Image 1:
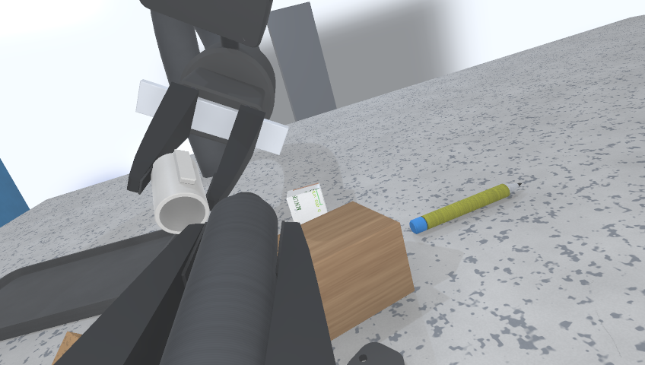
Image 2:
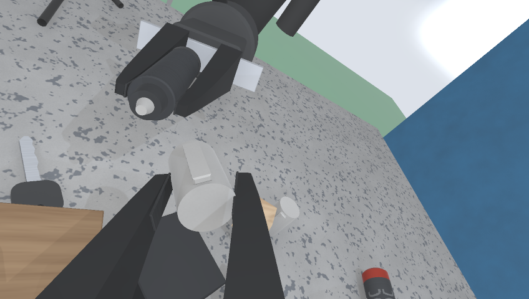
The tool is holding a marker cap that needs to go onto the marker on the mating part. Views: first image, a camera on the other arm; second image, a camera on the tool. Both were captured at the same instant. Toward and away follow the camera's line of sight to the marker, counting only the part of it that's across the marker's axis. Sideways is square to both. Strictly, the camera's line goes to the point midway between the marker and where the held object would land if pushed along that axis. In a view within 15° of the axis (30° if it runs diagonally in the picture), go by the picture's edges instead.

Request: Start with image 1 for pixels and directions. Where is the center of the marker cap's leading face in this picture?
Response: (183, 214)

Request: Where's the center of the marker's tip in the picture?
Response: (247, 201)

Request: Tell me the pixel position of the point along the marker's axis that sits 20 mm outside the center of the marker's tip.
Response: (252, 175)

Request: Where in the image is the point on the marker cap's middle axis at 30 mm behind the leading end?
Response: (175, 173)

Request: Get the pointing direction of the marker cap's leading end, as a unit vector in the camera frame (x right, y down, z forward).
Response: [0.41, 0.53, -0.74]

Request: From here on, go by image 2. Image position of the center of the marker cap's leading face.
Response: (192, 161)

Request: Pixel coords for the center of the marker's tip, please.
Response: (141, 110)

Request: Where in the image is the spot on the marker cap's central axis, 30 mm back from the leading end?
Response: (207, 206)

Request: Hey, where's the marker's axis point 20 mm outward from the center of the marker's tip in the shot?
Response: (120, 132)

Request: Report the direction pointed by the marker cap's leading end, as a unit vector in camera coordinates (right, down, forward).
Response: [-0.36, -0.46, 0.81]

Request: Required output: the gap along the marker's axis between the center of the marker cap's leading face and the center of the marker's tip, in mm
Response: 9.9 mm

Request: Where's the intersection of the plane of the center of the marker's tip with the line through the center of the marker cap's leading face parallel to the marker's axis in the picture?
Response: (197, 149)

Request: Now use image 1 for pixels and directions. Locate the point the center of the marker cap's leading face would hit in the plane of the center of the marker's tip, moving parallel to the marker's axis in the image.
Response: (175, 230)

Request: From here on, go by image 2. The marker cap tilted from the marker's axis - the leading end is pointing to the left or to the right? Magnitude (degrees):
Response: left, 16.1°

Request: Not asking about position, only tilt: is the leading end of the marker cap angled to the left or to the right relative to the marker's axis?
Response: left

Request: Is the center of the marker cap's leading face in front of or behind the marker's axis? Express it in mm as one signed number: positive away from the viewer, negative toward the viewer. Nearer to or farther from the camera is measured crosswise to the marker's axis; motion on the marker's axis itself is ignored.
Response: 3.4

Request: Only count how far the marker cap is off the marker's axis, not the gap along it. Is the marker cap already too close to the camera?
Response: No

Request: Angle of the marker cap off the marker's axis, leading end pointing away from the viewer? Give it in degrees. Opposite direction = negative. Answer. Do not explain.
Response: 11.8

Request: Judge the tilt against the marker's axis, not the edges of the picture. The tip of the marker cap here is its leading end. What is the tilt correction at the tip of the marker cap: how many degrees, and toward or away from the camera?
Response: 11.8° toward the camera

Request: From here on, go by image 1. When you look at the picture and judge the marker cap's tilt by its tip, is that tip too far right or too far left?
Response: The tip is too far right.

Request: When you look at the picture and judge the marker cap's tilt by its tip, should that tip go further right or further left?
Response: The tip should go further left.
